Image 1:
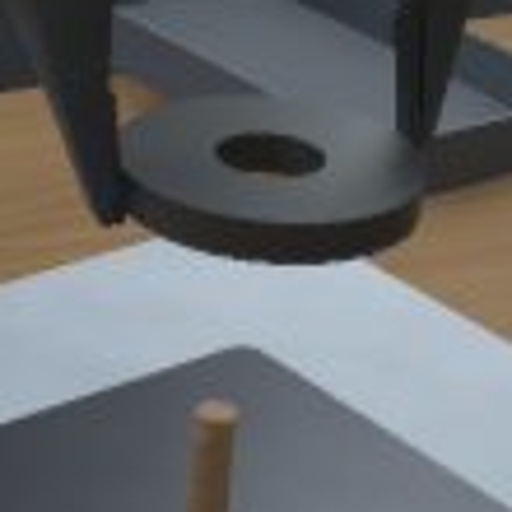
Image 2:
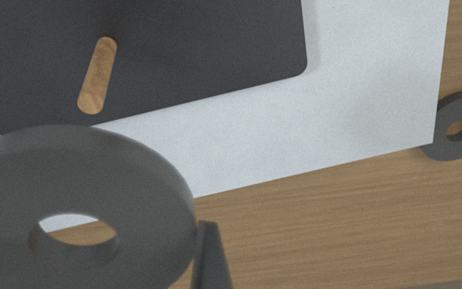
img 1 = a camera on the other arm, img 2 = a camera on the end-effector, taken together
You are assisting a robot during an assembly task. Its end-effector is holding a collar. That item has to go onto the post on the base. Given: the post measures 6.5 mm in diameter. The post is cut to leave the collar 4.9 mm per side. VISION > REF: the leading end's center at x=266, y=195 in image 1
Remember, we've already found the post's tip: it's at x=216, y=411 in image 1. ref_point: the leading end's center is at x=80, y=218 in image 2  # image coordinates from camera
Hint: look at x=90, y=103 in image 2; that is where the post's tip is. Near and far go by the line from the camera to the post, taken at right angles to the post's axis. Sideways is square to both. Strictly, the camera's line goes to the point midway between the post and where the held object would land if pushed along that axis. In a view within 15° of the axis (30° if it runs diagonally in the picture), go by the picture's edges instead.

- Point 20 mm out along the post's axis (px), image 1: x=227, y=297
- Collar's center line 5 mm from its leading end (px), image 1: x=269, y=164
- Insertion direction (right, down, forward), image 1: [-0.02, 0.86, 0.51]
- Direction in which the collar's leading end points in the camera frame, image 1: [-0.02, 0.86, 0.51]
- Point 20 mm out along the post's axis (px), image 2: x=76, y=150
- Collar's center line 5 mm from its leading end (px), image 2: x=76, y=237
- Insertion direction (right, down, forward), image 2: [-0.11, -0.61, 0.79]
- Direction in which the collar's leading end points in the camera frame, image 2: [-0.11, -0.61, 0.79]
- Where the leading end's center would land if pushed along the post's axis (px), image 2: x=104, y=114
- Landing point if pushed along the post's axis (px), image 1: x=244, y=418
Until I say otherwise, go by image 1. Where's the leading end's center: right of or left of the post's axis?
Right
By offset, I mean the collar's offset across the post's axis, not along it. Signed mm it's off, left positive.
-4.5 mm
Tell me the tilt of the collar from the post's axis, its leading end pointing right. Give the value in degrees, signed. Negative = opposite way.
0
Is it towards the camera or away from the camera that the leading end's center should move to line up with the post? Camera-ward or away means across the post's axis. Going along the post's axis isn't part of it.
Away
